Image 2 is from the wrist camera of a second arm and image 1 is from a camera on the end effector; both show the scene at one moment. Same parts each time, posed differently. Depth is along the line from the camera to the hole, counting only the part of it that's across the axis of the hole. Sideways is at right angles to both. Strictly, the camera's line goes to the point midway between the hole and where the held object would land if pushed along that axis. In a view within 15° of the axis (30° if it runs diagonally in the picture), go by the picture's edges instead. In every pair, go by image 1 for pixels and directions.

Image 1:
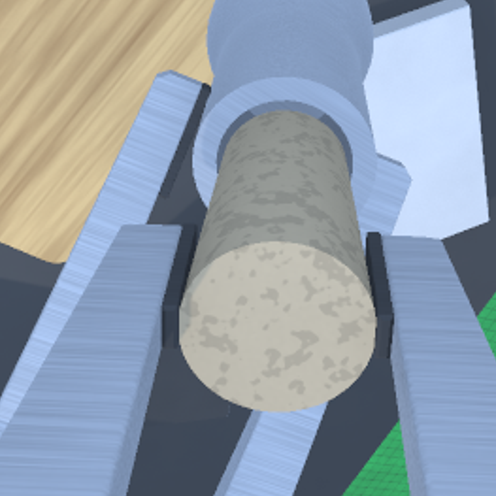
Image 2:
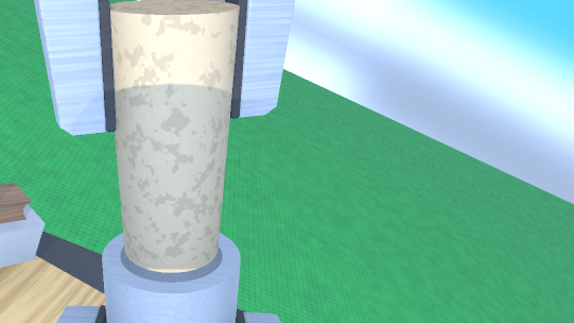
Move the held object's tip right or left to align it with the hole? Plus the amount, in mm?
0.0 mm

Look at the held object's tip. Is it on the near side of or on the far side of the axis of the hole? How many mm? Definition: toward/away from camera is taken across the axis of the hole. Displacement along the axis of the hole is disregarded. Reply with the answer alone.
0.0 mm

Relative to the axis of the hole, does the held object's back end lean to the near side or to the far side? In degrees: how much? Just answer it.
0°

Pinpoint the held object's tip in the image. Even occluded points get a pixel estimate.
(284, 168)

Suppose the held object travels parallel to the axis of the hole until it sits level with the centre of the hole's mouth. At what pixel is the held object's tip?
(284, 165)

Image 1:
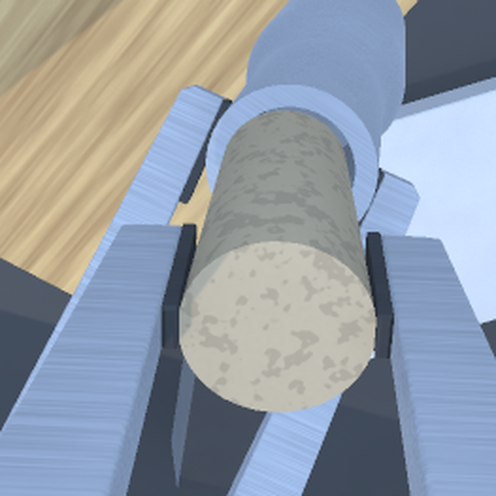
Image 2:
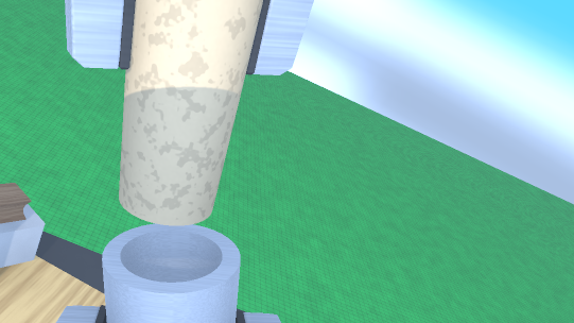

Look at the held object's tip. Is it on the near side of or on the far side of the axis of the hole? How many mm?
near side, 3.0 mm

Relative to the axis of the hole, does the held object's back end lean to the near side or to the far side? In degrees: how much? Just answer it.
far side, 3°

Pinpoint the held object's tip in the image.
(284, 168)

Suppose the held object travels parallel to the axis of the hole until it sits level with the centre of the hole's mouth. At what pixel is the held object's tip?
(292, 149)

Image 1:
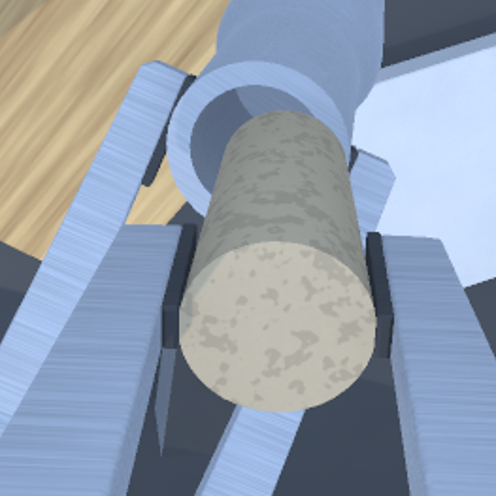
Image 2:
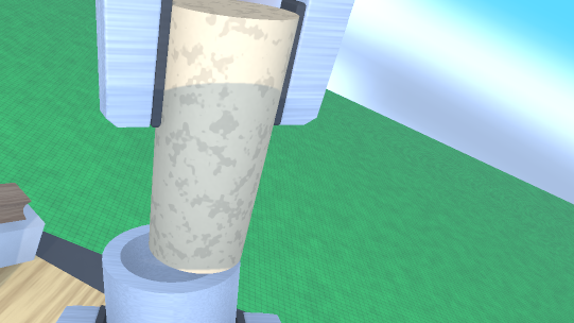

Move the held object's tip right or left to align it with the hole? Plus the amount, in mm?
left, 4.5 mm

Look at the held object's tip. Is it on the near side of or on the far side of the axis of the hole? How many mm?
far side, 0.5 mm

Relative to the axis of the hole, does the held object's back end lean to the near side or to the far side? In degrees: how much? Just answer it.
far side, 1°

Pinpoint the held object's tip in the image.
(284, 168)

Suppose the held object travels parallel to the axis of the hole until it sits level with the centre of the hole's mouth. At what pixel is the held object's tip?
(285, 165)
